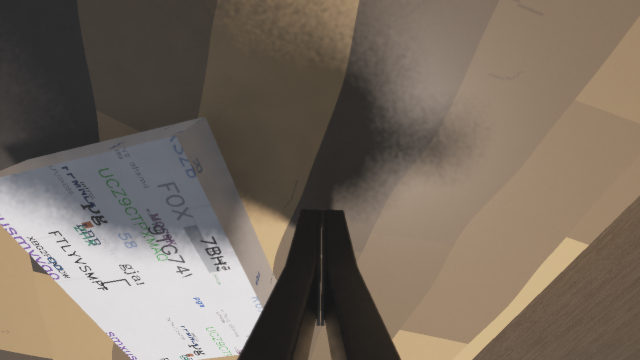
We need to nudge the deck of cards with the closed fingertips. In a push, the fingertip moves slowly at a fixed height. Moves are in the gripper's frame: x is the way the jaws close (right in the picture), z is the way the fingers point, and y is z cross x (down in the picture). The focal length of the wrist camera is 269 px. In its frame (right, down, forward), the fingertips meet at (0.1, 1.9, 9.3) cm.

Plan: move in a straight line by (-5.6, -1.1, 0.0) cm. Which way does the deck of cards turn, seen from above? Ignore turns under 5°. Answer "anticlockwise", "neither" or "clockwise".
anticlockwise

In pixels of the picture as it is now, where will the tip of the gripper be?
(152, 205)

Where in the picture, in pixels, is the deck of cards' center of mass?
(166, 262)

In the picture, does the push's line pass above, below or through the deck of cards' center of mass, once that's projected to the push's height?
Above it

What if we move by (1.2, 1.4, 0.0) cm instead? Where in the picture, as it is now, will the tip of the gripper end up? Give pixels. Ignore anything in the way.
(354, 265)

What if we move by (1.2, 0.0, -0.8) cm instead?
(360, 252)
